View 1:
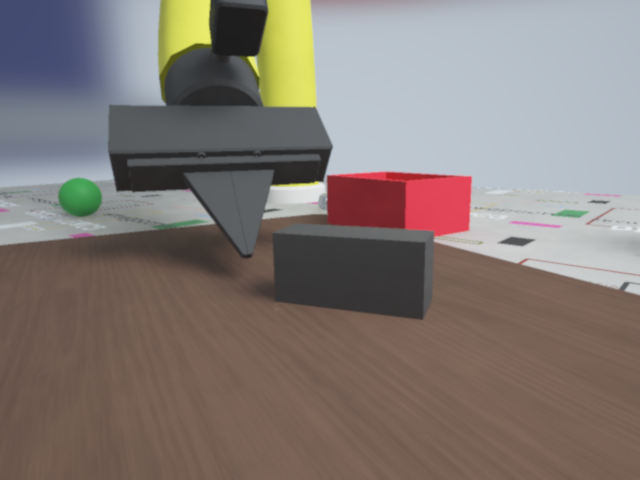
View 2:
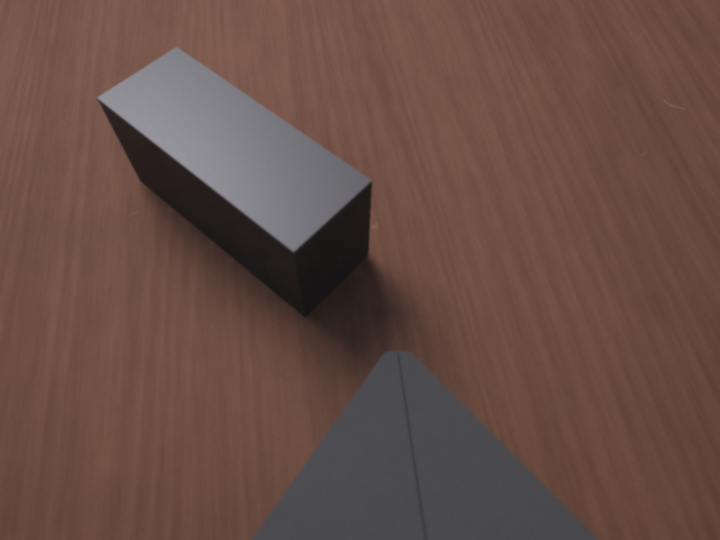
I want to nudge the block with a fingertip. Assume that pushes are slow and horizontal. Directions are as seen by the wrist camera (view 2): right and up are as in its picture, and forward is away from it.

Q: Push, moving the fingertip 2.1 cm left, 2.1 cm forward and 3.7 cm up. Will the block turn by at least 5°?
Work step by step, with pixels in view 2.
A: The push goes from [397, 358] to [313, 207].
In view 2, it goes mostly up.
The center of mass is at [240, 181]. Projected to the push's height, it's at [241, 186].
The push's line passes right of the center of mass.
Pushing up, right of the center of mass, turns it counterclockwise.
Answer: Yes.

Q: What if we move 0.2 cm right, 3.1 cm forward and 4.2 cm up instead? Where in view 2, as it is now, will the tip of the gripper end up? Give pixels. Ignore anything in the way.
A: [398, 193]

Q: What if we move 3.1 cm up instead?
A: [397, 225]
